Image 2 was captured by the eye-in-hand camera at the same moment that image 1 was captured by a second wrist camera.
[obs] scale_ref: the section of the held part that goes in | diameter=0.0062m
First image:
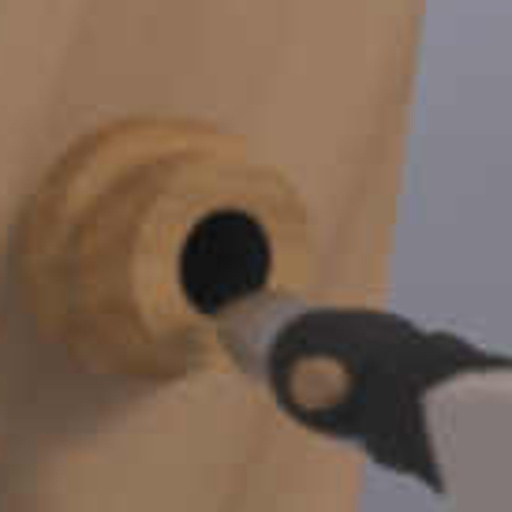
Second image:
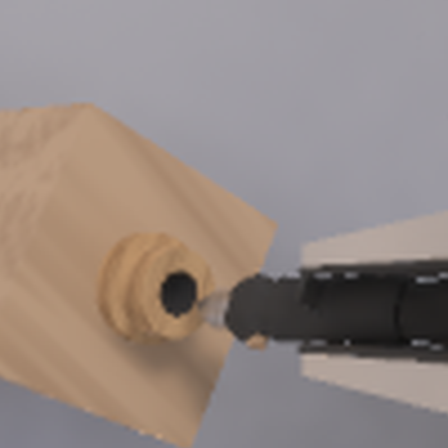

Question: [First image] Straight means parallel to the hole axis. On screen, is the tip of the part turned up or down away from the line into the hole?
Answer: up
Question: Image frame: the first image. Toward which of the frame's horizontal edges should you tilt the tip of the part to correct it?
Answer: Toward the bottom edge
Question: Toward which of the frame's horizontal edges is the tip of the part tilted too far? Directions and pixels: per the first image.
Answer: Toward the top edge
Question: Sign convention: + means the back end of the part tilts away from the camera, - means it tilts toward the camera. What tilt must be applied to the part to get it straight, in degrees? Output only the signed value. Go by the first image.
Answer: -12
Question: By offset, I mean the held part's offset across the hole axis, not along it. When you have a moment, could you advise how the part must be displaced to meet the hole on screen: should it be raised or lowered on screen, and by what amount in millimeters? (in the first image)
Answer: Raised, 3 mm
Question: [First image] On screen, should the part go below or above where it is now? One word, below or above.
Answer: above
